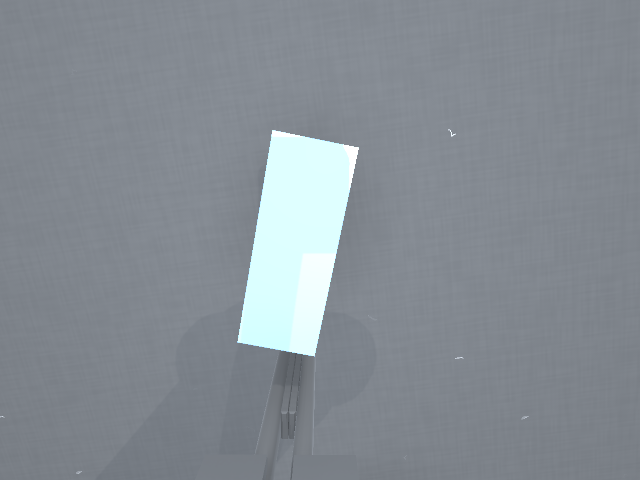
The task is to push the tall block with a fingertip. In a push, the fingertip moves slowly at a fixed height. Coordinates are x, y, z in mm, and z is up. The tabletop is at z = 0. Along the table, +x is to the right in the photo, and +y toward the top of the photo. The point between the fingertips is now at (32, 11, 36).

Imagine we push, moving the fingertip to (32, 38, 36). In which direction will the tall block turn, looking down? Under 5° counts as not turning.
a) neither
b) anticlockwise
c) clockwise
a

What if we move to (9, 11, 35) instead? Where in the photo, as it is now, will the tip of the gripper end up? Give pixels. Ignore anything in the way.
(241, 359)

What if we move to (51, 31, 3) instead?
(337, 289)

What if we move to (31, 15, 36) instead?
(295, 352)

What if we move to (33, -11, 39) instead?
(299, 412)
